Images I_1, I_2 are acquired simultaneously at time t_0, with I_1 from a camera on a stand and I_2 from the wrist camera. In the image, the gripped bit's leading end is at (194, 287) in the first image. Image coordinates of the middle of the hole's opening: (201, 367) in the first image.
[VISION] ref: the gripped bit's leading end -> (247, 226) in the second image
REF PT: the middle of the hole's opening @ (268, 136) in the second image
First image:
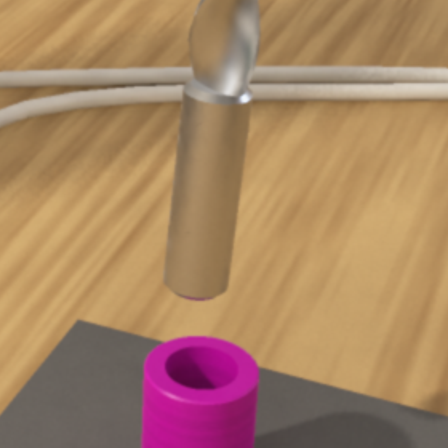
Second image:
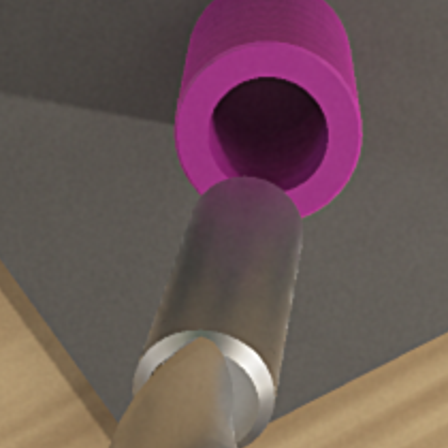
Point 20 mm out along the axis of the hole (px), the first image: (206, 280)
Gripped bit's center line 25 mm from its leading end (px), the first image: (208, 171)
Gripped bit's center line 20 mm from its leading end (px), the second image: (228, 298)
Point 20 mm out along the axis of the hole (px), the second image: (267, 194)
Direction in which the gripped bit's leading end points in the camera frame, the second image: [0.05, -0.49, 0.87]
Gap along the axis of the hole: 14.8 mm
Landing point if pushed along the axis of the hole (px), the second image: (249, 182)
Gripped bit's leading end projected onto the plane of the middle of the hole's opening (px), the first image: (191, 349)
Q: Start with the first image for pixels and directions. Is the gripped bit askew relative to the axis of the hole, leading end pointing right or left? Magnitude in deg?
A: 3° left
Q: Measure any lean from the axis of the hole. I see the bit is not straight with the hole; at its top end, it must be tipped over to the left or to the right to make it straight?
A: It must be tipped to the left.
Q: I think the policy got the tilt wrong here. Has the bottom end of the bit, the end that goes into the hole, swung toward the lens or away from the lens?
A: toward
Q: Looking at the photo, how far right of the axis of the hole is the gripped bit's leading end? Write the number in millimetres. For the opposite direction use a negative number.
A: -2.1
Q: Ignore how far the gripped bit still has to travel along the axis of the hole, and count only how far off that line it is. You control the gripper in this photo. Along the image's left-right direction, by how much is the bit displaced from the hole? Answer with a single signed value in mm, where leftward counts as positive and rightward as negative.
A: +2.1 mm
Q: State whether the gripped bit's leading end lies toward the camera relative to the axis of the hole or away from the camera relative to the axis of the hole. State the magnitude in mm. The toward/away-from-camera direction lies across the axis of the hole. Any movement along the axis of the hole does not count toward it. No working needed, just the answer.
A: 5.8 mm away
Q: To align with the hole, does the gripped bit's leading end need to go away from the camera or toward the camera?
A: Toward
